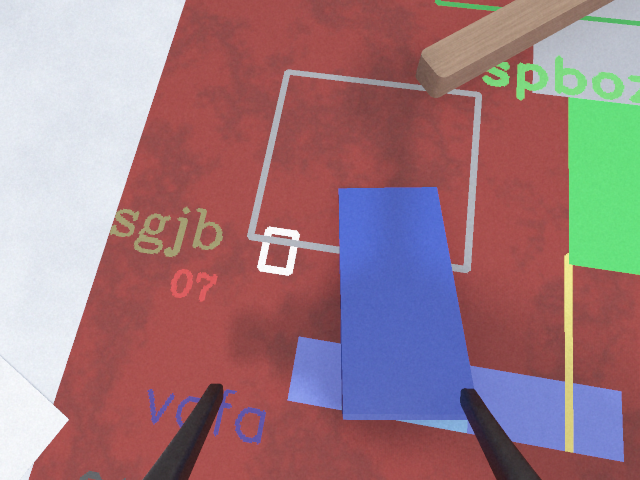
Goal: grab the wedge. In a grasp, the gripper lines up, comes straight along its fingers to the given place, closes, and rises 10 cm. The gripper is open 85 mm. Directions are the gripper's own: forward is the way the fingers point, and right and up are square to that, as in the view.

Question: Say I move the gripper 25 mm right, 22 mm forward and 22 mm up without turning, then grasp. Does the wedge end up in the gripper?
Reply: No

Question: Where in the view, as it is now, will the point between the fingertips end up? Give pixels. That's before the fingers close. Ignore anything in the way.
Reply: [403, 314]

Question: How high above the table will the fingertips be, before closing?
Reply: 36 mm

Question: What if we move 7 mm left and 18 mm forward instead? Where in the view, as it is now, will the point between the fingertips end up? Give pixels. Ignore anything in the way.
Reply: [323, 366]
